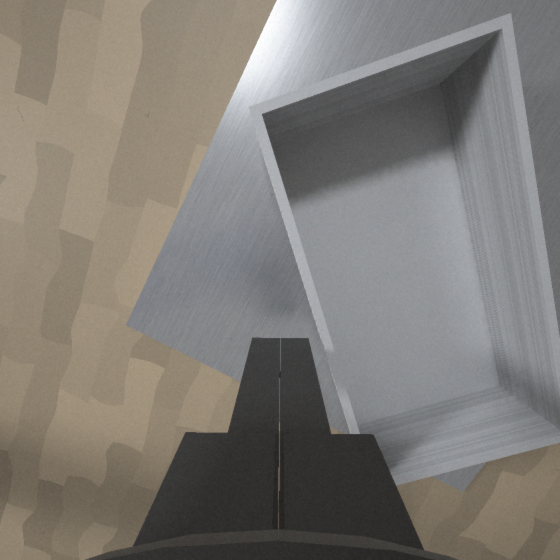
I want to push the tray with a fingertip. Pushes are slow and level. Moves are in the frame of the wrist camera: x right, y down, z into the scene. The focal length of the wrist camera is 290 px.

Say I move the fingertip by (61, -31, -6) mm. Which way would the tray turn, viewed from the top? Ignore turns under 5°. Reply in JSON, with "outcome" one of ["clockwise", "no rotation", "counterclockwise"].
{"outcome": "no rotation"}
